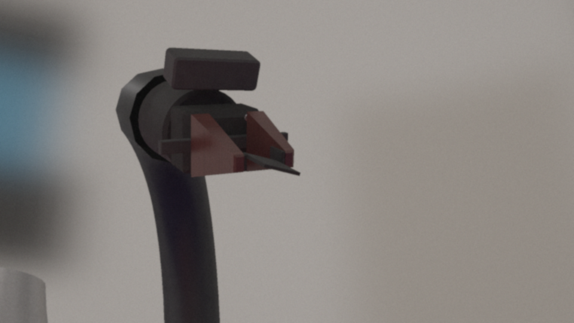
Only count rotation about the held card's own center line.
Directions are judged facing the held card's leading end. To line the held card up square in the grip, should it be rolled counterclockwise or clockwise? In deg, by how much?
17 degrees counterclockwise
